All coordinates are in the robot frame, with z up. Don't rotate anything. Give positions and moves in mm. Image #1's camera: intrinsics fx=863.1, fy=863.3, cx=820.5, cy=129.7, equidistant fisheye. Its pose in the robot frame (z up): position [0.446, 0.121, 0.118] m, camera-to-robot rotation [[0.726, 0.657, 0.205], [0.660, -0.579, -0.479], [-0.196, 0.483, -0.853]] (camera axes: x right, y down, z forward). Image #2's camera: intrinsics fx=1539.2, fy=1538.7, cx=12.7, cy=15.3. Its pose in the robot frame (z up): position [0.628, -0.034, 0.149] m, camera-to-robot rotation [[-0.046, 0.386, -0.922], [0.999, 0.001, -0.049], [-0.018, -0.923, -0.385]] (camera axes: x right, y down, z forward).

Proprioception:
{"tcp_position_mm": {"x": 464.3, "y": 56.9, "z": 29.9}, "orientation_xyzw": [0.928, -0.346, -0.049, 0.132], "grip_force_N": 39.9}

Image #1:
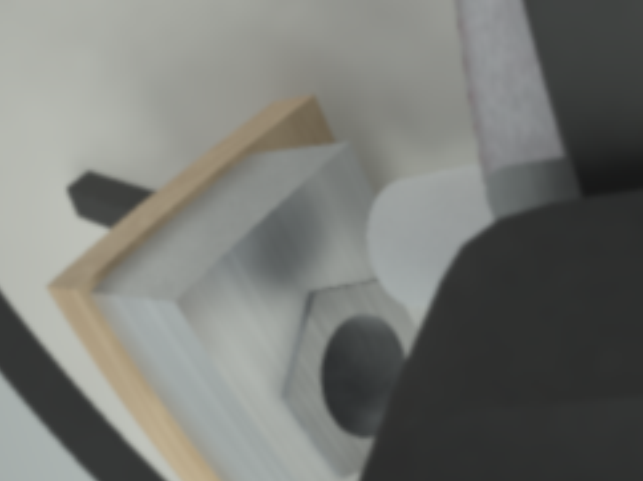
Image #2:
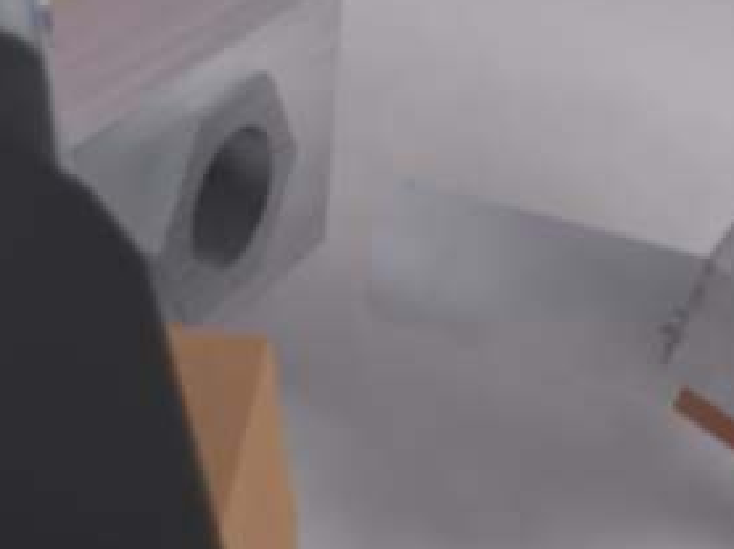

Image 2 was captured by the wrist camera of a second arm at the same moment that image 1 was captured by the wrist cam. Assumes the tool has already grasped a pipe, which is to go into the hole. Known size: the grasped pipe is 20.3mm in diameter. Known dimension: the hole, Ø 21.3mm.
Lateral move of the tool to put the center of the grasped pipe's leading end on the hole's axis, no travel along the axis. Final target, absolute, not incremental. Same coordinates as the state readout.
{"x": 480.0, "y": 45.6, "z": 41.3}
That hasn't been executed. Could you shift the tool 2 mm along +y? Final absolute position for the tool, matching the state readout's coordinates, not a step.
{"x": 464.3, "y": 58.9, "z": 29.9}
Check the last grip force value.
39.9 N
